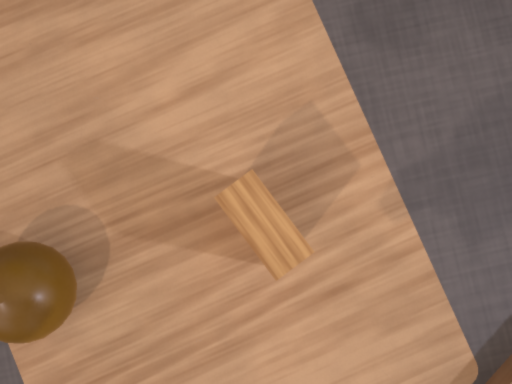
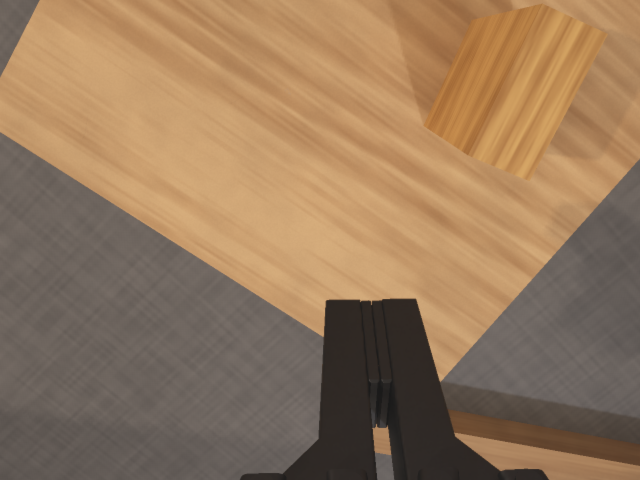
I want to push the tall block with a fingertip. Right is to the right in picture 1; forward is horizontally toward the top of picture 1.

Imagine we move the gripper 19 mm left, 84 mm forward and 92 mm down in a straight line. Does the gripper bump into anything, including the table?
Yes
